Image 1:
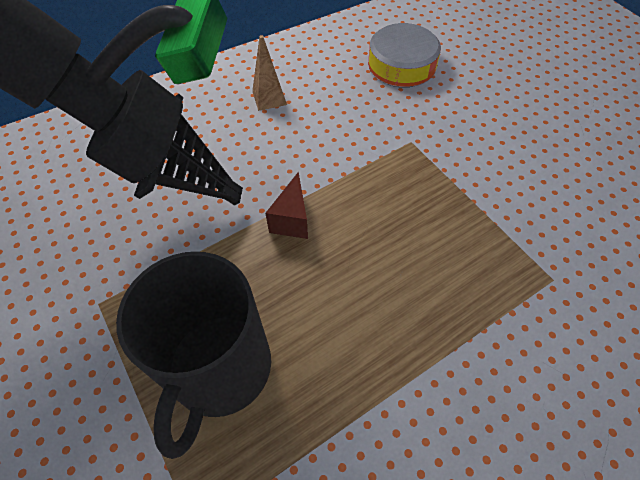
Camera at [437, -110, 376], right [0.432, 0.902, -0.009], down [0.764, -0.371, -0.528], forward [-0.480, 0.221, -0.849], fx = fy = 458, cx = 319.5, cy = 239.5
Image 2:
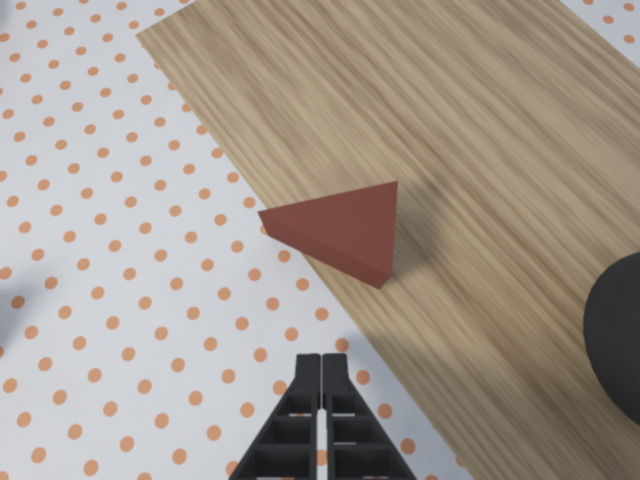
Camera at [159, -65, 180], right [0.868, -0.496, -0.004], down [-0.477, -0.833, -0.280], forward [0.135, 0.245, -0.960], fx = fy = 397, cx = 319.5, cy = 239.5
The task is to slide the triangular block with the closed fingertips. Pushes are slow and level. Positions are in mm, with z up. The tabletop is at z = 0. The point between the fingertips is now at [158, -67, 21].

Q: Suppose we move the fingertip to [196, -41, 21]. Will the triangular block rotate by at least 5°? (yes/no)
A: yes
